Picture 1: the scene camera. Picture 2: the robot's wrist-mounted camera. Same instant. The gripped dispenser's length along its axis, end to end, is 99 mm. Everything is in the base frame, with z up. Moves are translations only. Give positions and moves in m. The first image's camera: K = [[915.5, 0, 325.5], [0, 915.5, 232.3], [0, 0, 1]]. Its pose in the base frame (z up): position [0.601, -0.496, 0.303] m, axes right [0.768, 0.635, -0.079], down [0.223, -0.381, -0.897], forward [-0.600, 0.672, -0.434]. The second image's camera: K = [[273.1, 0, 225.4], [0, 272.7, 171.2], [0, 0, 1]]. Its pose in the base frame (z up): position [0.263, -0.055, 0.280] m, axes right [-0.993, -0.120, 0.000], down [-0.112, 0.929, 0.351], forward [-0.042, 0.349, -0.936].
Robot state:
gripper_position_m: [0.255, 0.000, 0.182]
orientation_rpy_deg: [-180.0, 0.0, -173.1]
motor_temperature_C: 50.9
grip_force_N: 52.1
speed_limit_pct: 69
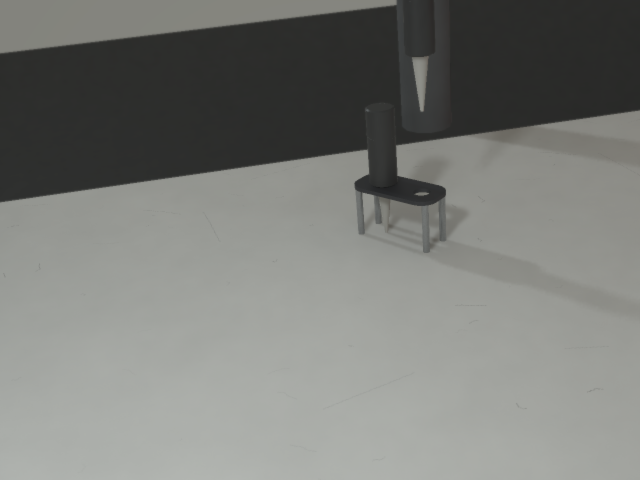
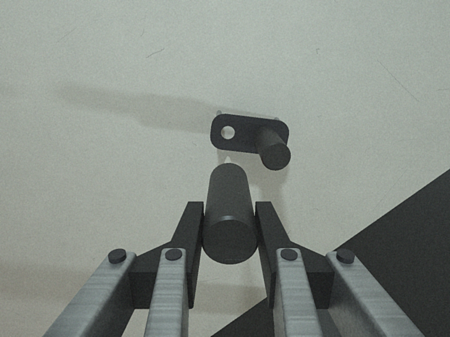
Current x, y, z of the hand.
[0.255, 0.000, 0.182]

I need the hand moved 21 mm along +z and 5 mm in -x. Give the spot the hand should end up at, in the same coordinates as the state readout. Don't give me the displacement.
[0.250, 0.000, 0.203]
